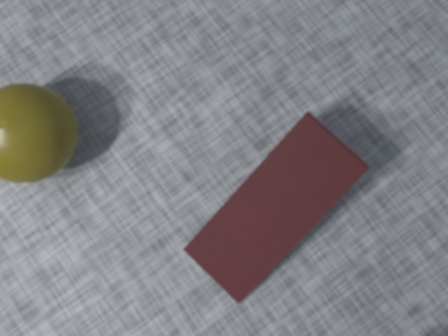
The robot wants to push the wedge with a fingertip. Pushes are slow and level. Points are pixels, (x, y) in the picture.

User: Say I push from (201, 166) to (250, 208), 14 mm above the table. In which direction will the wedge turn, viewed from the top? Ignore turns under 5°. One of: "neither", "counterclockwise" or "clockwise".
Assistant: counterclockwise
